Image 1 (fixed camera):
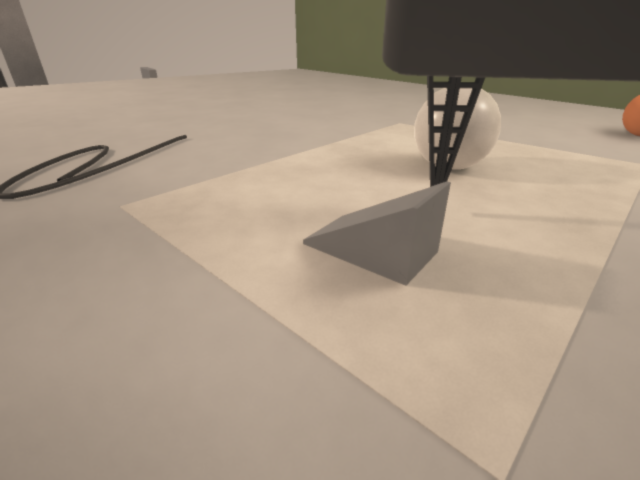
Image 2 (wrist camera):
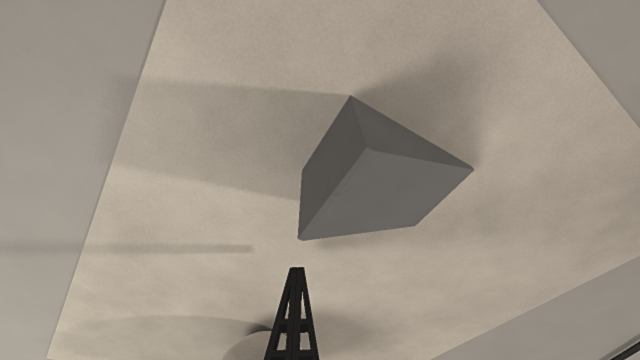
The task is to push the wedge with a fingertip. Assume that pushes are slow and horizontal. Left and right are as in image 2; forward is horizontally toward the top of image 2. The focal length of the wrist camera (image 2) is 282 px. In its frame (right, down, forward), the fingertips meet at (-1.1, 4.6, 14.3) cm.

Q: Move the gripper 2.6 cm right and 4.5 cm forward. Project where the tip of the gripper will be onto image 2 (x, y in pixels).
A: (355, 201)

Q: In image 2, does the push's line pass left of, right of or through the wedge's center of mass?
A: Through it

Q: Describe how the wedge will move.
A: It slides along with almost no turn.

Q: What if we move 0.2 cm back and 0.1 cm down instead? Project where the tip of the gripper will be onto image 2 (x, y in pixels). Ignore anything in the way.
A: (297, 271)
